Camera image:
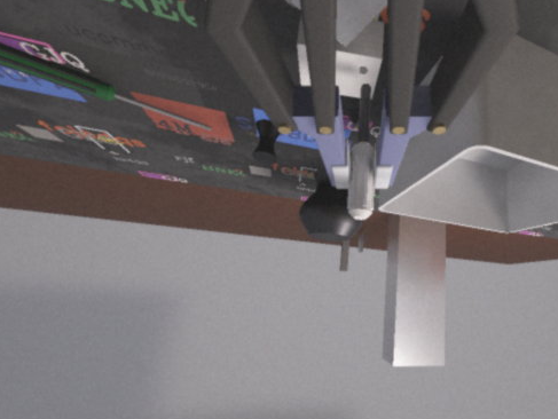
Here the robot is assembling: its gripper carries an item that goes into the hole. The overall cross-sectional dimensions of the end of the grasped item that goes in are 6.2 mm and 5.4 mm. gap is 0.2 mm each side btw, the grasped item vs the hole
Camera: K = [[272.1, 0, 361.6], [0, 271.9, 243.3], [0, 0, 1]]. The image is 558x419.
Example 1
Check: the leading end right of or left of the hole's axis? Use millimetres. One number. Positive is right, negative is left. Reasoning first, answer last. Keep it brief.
Leading end at (365, 86), hole at (362, 70)
Gap along the axis ≈ 9.4 mm
Pushed straight in, it lands at (366, 72)
Its miss has a component of 4.2 px right
Scale that way ≈ 1.67 px/mm
Offset = 4.2 / 1.67 = 2.5 mm
Final answer: 2.5

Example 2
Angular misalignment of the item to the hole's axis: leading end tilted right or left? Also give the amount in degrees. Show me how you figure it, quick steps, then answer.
Leading end at (365, 86)
50 mm back along its center line: (362, 164)
If it were straight, that would be at (360, 164)
The difference has a component of 1.9 px right
At about 1.77 px/mm, that's 1.9 / 1.77 = 1.1 mm
Its tail end leans asin(1.1 / 50) = 1° that way, so its leading end points left
Final answer: 1° left

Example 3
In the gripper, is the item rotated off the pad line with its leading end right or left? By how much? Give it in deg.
2° right

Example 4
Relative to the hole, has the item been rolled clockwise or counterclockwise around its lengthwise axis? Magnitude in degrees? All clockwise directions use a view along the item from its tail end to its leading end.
Unclear from this view: somewhere between 16° clockwise and 16° counterclockwise. I'd look again from closer, or from another side.

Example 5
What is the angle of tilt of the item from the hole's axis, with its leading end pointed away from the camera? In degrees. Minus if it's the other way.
-1

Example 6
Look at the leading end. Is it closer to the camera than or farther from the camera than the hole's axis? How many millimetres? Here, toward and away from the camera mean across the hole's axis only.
1.5 mm farther

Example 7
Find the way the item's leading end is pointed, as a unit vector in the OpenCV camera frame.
[0.04, -0.98, 0.17]

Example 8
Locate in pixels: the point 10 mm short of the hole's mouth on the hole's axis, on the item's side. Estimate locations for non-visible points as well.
(361, 85)

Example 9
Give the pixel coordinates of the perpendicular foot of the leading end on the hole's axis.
(361, 84)

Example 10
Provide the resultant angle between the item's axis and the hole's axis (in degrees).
1
